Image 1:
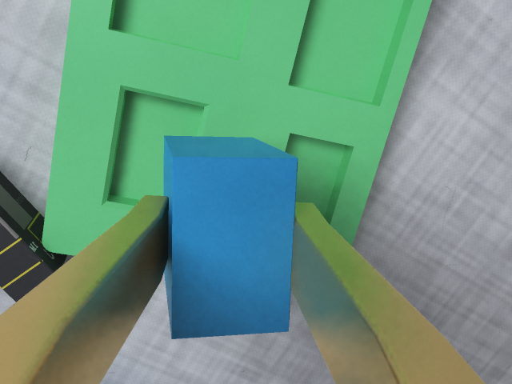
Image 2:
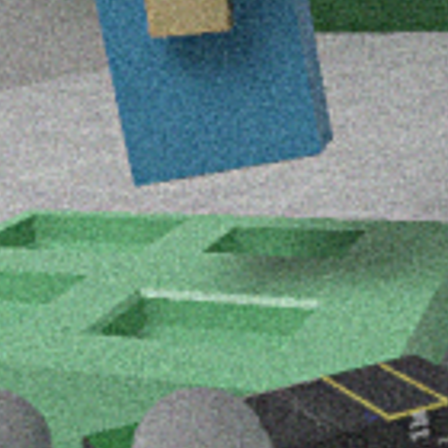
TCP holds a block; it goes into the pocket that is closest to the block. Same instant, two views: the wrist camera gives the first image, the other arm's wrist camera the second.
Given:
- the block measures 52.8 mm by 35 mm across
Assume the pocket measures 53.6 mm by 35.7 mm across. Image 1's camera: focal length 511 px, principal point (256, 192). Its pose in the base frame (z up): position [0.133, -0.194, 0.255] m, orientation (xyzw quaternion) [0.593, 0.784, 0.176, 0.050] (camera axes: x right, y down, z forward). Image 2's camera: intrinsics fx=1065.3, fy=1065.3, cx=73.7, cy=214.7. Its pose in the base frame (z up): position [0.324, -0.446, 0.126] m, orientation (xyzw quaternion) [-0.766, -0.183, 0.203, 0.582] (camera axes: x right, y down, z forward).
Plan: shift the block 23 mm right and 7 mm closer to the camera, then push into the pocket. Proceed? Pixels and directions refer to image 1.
Not yet. That move goes the wrong way. Tilt the block's back end 4° left and 8° farther from the camera, pivoting on its leading end. Turn it 10° clockwise, as seen from its back end. Move the block 23 mm left and 7 mm closer to the camera. Then guide it straight in.
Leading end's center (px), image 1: (207, 202)
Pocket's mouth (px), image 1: (154, 156)
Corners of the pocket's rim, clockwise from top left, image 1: (124, 90), (204, 107), (181, 215), (106, 202)
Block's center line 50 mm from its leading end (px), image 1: (227, 237)
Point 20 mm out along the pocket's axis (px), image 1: (151, 168)
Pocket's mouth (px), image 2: (203, 316)
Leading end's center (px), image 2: (236, 162)
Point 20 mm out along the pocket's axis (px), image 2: (198, 248)
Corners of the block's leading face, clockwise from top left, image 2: (133, 187), (163, 169), (333, 139), (321, 154)
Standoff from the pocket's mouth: 39 mm
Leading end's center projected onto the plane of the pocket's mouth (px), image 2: (244, 290)
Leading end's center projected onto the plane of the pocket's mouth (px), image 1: (204, 173)
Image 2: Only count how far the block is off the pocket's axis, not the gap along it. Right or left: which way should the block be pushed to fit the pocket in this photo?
It should be pushed to the left.
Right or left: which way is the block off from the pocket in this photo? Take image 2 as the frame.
It's off to the right.
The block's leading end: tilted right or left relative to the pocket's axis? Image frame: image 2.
Right
